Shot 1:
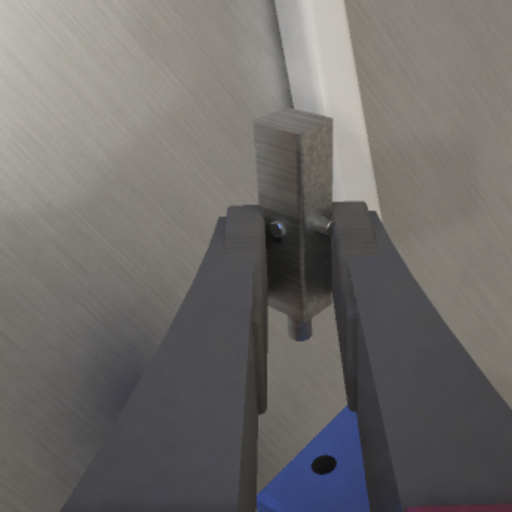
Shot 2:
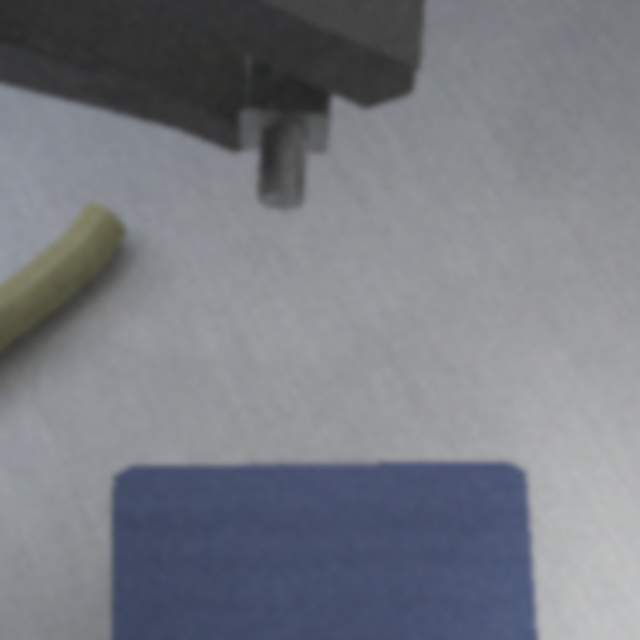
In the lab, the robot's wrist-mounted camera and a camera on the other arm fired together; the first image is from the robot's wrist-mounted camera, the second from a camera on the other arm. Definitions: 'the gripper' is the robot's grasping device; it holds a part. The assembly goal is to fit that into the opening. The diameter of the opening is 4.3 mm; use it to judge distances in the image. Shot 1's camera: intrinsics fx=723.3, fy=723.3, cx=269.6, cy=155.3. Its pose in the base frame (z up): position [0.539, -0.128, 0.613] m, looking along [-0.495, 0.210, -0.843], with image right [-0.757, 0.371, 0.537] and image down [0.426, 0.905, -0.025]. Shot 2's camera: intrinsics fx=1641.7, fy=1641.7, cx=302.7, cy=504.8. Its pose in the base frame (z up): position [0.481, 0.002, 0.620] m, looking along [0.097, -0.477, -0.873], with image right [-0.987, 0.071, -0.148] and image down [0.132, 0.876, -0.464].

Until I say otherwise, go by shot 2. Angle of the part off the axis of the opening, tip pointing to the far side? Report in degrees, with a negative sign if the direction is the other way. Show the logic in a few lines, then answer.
Tip at (280, 201)
10 mm back along its center line: (289, 78)
If it were straight, that would be at (277, 87)
The difference has a component of 10.0 px to the near side
At about 6.98 px/mm, that's 10.0 / 6.98 = 1.4 mm
Its back end leans asin(1.4 / 10) = 8° that way, so its tip points to the far side
Answer: +8

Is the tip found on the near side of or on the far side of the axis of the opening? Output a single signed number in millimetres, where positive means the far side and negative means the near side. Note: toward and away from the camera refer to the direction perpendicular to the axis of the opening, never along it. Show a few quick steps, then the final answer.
Shot 2: tip at (280, 201), opening at (274, 517)
Shot 1: tip at (299, 334), opening at (323, 464)
Let g be the gap along the axis, d the offset away from shot 2's camera, and s the offset to the right in shot 2
s ≈ 0.9 mm
In shot 2 it looks 24.2 mm out along the axis: 0.96 g - 0.29 d = 24.2
In shot 1 it looks 18.7 mm out along the axis: 0.74 g + 0.52 d + 0.43 s = 18.7
Solving: g = 25.1 mm, d = -0.5 mm
Answer: -0.5

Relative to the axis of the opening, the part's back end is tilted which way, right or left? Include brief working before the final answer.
Tip at (280, 201)
10 mm back along its center line: (289, 78)
If it were straight, that would be at (277, 87)
The difference has a component of 11.7 px right
At about 12.83 px/mm, that's 11.7 / 12.83 = 0.9 mm
Its back end leans asin(0.9 / 10) = 5° that way, so its tip points left
Answer: right
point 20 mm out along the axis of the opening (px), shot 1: (300, 364)
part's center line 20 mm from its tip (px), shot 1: (296, 217)
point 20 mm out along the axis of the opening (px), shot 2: (269, 265)
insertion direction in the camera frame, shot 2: [0.02, 0.95, -0.30]
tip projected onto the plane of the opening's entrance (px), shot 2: (287, 515)
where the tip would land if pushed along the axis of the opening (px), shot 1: (329, 462)

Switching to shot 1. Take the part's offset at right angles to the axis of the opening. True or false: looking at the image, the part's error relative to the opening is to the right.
True

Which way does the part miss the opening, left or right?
right
